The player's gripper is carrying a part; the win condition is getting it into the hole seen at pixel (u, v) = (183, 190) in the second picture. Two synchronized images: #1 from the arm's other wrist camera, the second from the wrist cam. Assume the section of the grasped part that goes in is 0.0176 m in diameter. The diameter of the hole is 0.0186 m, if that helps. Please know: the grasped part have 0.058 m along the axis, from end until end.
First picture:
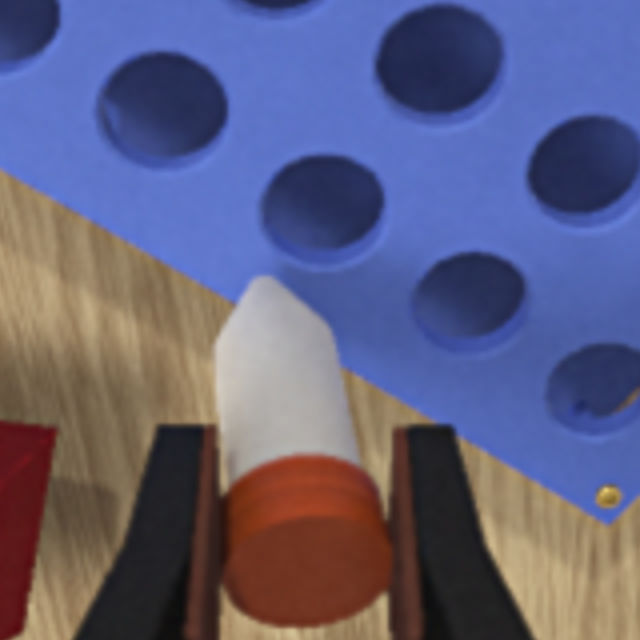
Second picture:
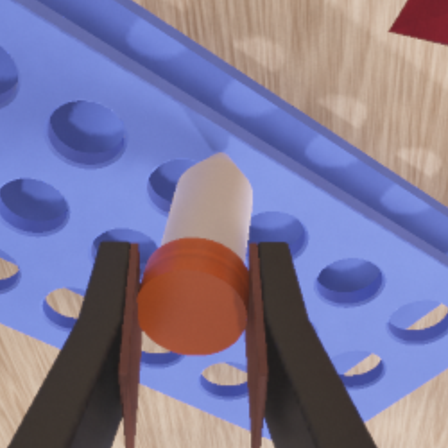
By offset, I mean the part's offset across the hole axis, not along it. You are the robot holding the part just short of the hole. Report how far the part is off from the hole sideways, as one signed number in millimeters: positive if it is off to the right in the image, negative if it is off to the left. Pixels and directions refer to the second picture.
+9.1 mm
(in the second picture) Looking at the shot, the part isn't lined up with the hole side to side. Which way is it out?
Right
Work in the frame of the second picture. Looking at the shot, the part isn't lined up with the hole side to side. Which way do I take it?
Left
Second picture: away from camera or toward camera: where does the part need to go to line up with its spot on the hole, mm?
away from camera, 11.5 mm
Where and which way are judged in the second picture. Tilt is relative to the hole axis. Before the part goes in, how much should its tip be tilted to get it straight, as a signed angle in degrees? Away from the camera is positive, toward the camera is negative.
-7°
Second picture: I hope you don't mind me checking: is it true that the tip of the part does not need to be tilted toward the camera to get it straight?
No
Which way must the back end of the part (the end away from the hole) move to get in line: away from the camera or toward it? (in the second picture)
Away from the camera
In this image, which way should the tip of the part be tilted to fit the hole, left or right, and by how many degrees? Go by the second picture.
Left, 6 degrees
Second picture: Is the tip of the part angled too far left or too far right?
Too far right
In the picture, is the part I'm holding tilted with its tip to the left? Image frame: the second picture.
No
